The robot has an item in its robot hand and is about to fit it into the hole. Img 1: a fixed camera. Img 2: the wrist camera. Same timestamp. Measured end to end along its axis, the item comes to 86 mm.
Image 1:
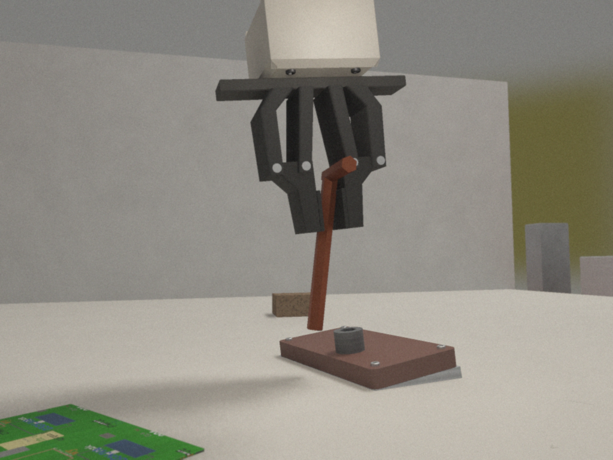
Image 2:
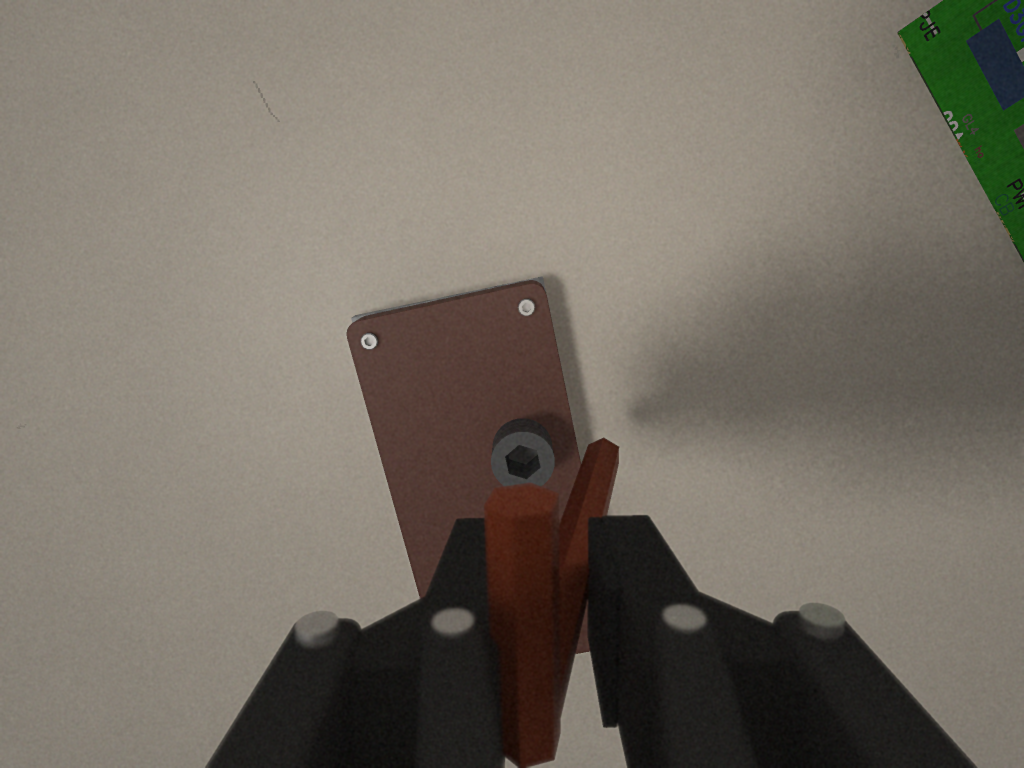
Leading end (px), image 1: (314, 330)
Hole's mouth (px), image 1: (347, 329)
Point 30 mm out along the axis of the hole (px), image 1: (341, 273)
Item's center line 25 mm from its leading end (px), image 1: (319, 281)
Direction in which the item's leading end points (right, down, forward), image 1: [-0.10, 0.99, -0.12]
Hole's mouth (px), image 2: (522, 462)
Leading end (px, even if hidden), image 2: (603, 453)
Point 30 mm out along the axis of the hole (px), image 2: (524, 516)
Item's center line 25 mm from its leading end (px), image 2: (589, 501)
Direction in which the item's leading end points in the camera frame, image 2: [0.24, -0.28, 0.93]
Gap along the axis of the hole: 3.3 mm
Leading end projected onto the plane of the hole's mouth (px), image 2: (601, 448)
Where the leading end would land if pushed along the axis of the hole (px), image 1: (315, 336)

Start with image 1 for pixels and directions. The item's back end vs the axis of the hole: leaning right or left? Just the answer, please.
Right

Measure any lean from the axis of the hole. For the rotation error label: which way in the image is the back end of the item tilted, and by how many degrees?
Right, 12°

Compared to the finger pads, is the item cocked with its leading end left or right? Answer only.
Left

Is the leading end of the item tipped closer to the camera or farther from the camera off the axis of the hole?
Closer

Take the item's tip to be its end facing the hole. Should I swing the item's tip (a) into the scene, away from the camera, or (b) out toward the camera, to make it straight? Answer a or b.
a

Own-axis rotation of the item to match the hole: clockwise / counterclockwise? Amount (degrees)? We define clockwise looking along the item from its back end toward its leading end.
11° counterclockwise

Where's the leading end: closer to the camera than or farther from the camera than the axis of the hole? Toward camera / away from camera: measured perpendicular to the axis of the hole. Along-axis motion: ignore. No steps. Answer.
Closer

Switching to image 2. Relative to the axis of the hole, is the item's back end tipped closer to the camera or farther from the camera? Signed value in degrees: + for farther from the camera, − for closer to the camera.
0

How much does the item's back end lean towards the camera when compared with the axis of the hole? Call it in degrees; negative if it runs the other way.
0
